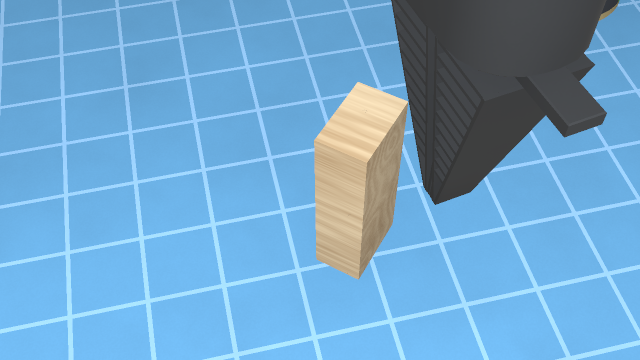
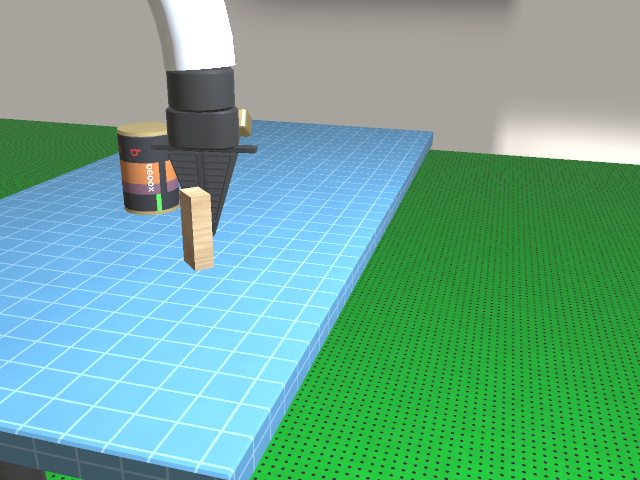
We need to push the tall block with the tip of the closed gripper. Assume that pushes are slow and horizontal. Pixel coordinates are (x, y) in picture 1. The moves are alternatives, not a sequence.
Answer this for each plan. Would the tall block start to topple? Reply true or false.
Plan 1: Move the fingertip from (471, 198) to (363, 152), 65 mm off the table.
true
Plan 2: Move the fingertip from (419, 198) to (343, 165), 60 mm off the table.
true
